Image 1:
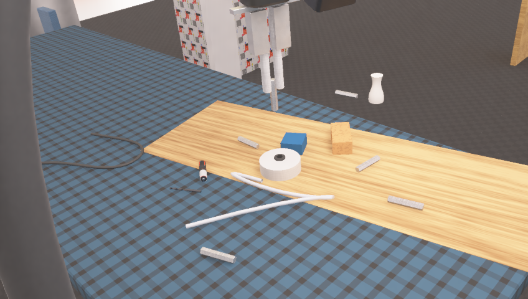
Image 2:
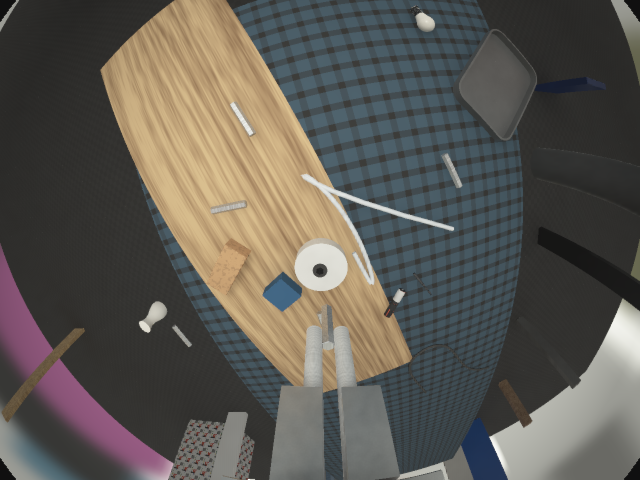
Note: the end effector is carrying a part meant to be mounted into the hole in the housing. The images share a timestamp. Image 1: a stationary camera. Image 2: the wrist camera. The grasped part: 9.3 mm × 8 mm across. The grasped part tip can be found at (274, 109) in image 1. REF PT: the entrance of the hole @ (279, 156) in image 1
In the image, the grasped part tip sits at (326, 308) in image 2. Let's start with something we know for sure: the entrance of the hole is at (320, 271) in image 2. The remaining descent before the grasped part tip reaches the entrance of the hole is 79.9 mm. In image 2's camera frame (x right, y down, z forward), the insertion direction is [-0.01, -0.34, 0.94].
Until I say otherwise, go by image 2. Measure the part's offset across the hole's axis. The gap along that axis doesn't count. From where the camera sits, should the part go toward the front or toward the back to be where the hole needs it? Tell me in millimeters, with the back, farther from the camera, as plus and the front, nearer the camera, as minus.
+6.8 mm

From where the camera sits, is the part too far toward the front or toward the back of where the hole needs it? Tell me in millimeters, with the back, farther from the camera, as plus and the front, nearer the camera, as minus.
-6.8 mm
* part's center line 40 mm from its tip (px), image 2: (327, 342)

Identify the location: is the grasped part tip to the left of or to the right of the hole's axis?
right

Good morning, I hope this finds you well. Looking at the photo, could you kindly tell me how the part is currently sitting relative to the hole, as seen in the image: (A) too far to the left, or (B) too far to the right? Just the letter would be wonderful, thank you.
B

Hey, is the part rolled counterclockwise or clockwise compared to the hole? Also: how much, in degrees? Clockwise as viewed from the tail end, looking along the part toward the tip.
Unclear from this view: probably between 16 deg clockwise and 16 deg counterclockwise. I'd look again from closer, or from another side.
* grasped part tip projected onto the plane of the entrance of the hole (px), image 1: (279, 159)
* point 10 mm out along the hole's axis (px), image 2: (320, 275)
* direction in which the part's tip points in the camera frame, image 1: [0.09, 0.85, 0.51]
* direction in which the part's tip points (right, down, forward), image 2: [0.00, -0.34, 0.94]
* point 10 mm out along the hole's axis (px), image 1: (279, 150)
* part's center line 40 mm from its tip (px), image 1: (272, 82)
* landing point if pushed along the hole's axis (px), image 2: (324, 265)

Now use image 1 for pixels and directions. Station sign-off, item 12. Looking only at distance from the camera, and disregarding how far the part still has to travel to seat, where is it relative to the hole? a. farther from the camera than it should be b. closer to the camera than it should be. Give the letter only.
b
